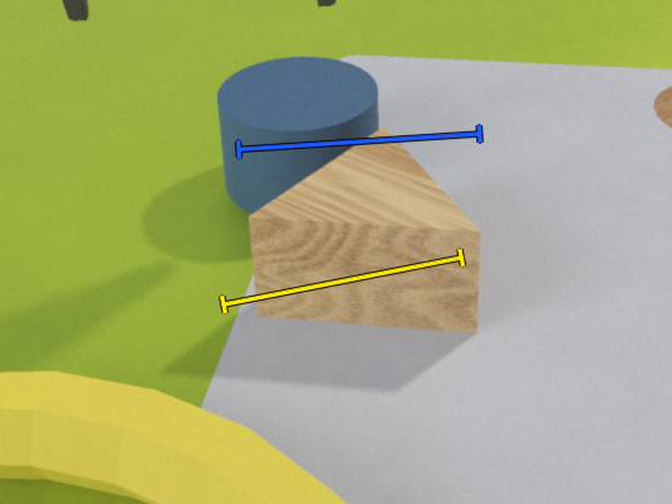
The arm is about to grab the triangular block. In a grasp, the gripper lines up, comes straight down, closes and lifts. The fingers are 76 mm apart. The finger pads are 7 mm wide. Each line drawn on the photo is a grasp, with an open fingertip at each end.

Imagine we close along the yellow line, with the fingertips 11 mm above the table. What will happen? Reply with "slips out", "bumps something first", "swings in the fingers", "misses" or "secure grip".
secure grip
